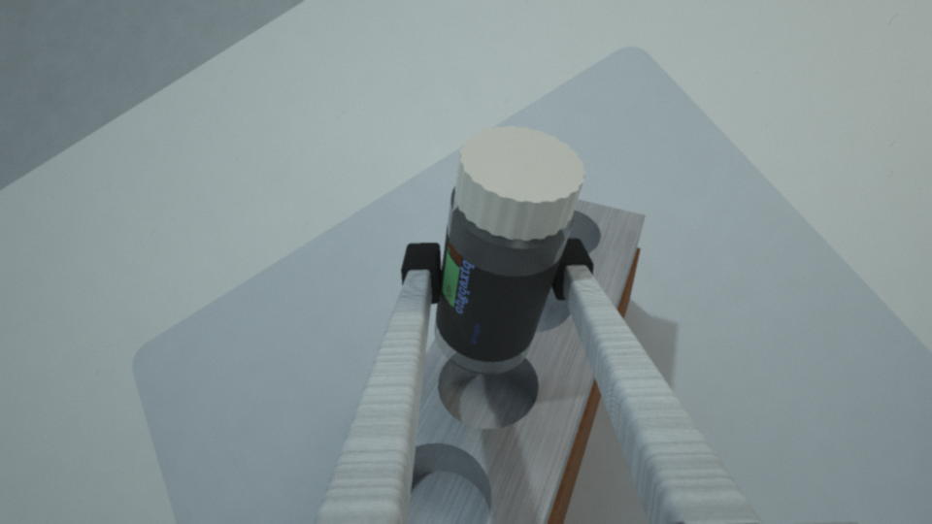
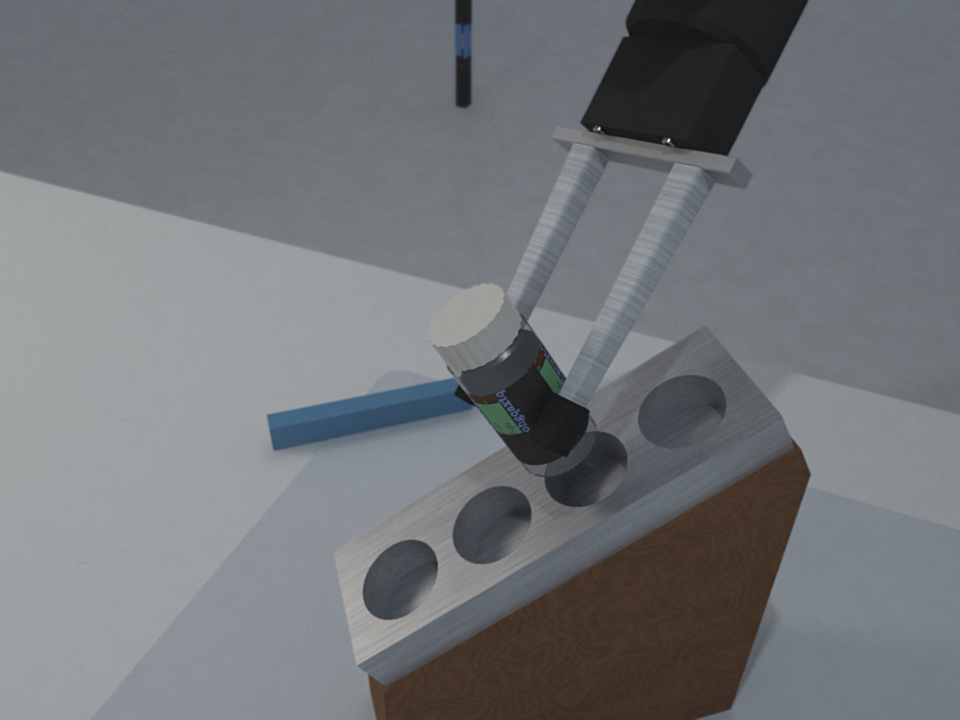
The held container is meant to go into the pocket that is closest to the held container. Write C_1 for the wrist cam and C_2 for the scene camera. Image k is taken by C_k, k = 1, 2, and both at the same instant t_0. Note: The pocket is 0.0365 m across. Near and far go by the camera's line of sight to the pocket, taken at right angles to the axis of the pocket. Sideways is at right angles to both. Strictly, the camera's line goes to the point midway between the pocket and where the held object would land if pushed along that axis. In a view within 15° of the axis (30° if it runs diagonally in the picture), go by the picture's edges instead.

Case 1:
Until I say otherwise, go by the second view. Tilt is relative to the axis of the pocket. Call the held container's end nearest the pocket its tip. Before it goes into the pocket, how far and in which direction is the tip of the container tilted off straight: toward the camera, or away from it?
8° toward the camera
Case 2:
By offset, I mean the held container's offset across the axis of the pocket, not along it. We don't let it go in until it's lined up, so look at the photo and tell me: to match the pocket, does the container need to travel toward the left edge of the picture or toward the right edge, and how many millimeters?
Toward the right edge, 3.0 mm
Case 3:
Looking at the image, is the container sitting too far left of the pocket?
Yes
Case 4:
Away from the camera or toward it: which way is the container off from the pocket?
toward
